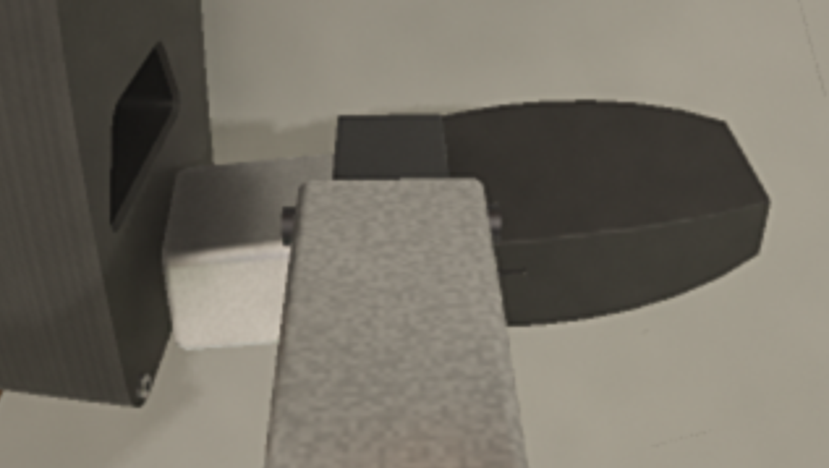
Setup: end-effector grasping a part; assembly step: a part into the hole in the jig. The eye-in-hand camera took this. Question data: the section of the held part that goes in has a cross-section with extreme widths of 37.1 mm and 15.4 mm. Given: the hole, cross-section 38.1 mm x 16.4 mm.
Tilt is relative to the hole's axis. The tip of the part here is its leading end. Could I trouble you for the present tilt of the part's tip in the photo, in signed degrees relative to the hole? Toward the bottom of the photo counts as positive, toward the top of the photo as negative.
+9.0°
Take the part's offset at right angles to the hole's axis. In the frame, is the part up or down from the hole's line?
It's down from the line in the frame.
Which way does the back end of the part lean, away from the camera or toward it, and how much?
Away from the camera, 2.3 degrees.
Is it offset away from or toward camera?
Away
